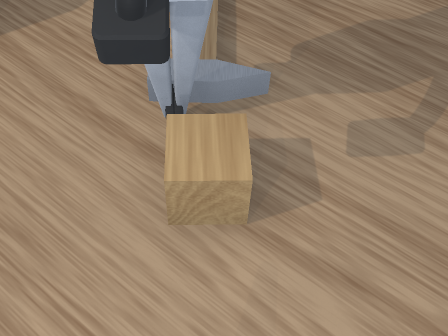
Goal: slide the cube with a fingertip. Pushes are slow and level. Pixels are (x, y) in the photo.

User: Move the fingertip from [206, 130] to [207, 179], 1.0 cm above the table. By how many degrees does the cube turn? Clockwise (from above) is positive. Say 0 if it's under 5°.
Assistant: 0
